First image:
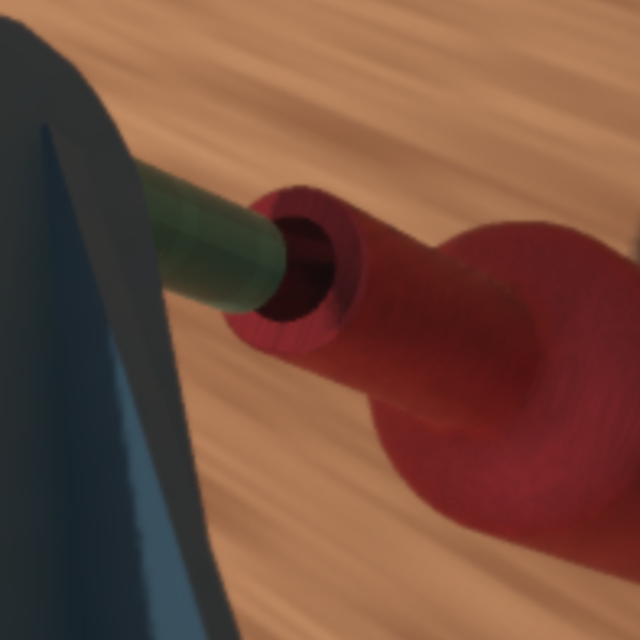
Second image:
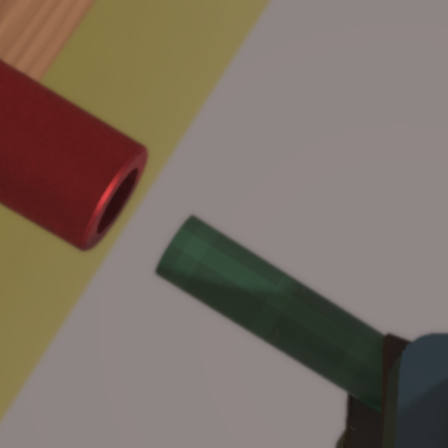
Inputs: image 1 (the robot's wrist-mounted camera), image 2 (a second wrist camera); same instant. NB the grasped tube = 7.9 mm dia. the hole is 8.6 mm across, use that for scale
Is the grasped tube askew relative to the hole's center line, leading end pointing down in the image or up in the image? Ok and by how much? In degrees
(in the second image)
Up, 1 degree
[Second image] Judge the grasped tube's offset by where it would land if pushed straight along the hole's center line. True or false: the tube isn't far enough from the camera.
True
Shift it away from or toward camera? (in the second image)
Away
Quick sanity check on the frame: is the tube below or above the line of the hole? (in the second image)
Below
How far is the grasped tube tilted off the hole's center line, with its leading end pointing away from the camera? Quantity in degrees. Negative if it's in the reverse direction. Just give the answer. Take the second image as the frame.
+1
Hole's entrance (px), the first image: (287, 268)
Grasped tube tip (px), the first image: (239, 261)
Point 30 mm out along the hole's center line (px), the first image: (59, 162)
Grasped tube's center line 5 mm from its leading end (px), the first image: (204, 247)
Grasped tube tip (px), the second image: (174, 244)
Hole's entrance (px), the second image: (117, 201)
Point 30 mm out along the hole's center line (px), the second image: (348, 337)
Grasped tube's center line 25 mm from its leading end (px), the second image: (364, 362)
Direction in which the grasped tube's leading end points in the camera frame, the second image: [-0.84, -0.53, -0.10]
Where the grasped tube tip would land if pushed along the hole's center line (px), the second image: (111, 207)
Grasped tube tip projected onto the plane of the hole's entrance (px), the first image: (292, 286)
